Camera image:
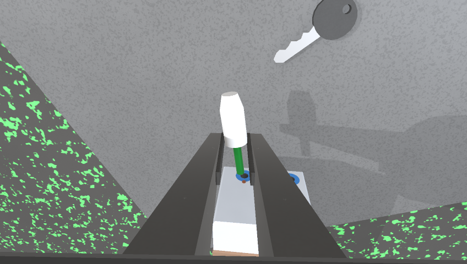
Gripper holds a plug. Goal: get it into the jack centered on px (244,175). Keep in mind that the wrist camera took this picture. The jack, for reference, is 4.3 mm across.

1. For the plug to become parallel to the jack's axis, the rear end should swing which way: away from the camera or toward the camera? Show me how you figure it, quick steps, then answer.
If it were straight, the plug would be seen about 50° from end-on
It's seen about 56° from end-on
Its rear end leans 56 - 50 = 6° away from the camera, so its leading end points toward the camera
So: Toward

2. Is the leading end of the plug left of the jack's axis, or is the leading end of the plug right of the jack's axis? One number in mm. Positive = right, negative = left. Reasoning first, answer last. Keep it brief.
Leading end at (240, 173), jack at (244, 175)
Gap along the axis ≈ 5.6 mm
Pushed straight in, it lands at (240, 181)
Its miss has a component of 3.8 px left
Scale that way ≈ 1.88 px/mm
Offset = 3.8 / 1.88 = 2.0 mm
So: -2.0

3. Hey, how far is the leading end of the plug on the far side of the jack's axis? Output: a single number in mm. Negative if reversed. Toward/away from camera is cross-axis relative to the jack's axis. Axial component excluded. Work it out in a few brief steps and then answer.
Leading end at (240, 173), jack at (244, 175)
Gap along the axis ≈ 5.6 mm
Pushed straight in, it lands at (240, 181)
Its miss has a component of 6.2 px toward the camera
Scale that way ≈ 1.27 px/mm
Offset = 6.2 / 1.27 = 4.9 mm
So: -4.9

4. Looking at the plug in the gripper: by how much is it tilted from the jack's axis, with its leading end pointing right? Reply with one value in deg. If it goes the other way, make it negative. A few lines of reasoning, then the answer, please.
Leading end at (240, 173)
30 mm back along its center line: (233, 119)
If it were straight, that would be at (242, 121)
The difference has a component of 10.0 px left
At about 2.21 px/mm, that's 10.0 / 2.21 = 4.5 mm
Its rear end leans asin(4.5 / 30) = 9° that way, so its leading end points right
So: 9
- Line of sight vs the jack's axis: 49 deg
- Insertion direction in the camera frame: [-0.02, 0.86, 0.51]
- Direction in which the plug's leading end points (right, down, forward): [0.13, 0.90, 0.42]
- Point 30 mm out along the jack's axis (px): (246, 127)
